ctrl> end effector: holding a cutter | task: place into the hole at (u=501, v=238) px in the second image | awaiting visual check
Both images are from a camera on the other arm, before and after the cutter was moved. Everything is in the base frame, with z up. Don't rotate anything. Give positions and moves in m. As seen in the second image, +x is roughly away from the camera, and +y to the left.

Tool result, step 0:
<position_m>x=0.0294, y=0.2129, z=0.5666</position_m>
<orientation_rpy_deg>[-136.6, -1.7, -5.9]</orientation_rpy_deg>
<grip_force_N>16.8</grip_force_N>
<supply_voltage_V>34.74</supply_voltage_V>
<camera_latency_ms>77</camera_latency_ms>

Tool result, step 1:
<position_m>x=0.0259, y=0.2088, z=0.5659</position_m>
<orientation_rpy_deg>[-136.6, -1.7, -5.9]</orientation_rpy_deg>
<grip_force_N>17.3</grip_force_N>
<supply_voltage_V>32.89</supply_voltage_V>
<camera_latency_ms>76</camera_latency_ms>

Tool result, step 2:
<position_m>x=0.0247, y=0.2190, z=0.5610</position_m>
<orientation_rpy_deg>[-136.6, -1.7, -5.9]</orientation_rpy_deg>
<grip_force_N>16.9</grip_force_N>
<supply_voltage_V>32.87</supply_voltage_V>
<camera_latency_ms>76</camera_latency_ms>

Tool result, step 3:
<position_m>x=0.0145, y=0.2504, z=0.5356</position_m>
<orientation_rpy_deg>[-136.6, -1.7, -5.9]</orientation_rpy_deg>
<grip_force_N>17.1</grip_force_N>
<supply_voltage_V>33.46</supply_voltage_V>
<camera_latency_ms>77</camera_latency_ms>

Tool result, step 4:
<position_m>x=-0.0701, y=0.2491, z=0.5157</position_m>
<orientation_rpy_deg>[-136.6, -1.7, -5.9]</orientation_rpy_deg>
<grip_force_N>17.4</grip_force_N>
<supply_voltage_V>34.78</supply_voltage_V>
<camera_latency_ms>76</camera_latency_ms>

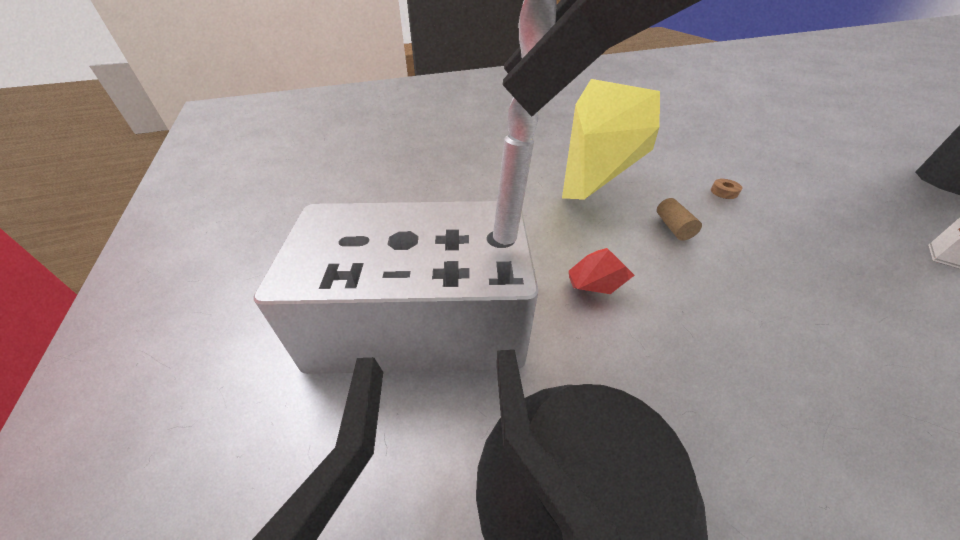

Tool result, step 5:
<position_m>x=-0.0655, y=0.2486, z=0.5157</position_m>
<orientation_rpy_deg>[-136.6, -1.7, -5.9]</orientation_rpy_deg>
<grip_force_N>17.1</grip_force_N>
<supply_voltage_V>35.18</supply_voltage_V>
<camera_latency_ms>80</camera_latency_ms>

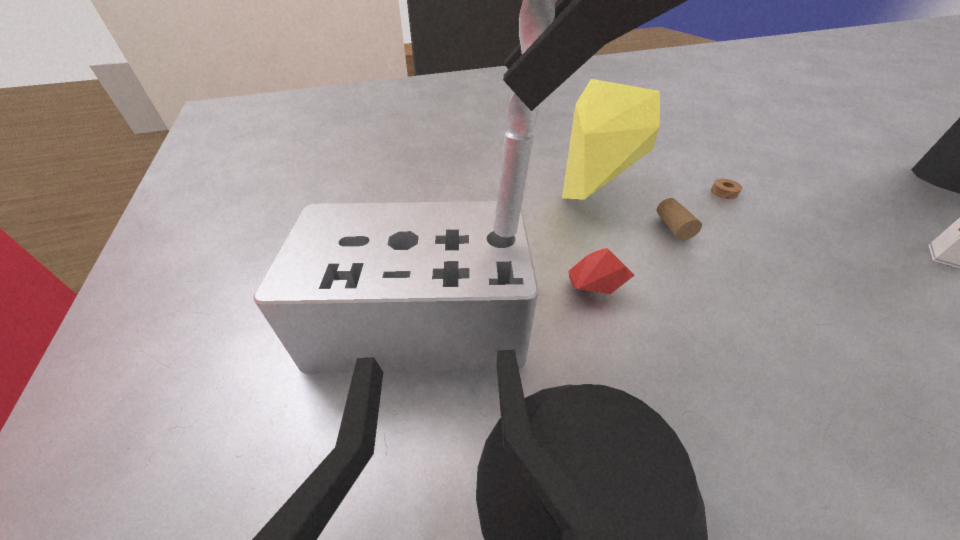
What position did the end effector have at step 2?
x=0.0247, y=0.2190, z=0.5610
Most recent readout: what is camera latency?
80 ms
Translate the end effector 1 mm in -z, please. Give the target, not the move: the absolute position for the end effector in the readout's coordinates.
x=-0.0655, y=0.2486, z=0.5147
